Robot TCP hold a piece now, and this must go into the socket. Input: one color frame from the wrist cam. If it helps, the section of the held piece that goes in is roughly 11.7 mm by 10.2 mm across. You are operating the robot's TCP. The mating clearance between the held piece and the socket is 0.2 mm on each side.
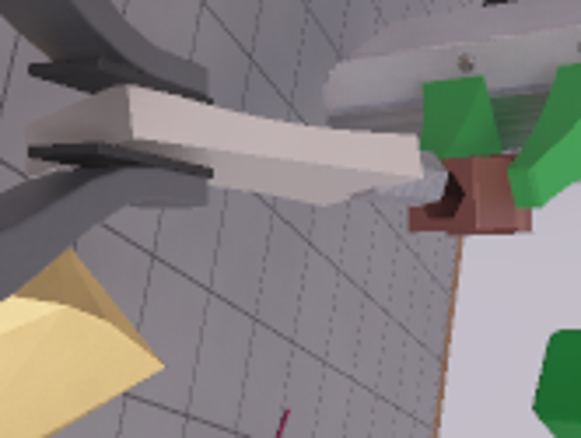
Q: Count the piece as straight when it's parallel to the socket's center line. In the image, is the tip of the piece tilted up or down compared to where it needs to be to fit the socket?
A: down
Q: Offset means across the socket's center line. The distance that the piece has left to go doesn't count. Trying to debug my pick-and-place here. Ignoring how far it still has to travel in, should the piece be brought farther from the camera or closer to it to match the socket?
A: Farther
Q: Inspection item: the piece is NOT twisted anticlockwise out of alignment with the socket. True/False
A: False
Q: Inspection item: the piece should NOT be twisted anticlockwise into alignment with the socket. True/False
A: True
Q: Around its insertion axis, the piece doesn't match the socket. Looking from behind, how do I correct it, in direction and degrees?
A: Clockwise by 9.4°
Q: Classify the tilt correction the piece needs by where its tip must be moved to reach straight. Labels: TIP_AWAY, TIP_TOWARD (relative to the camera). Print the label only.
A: TIP_AWAY
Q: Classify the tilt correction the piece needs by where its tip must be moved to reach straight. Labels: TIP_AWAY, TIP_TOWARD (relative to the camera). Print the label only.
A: TIP_AWAY
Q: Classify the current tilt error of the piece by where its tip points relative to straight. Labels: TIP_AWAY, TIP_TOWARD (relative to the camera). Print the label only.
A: TIP_TOWARD
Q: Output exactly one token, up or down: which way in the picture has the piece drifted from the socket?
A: up
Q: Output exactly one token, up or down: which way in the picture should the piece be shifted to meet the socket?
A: down
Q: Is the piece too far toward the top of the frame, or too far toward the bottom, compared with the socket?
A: Too far toward the top
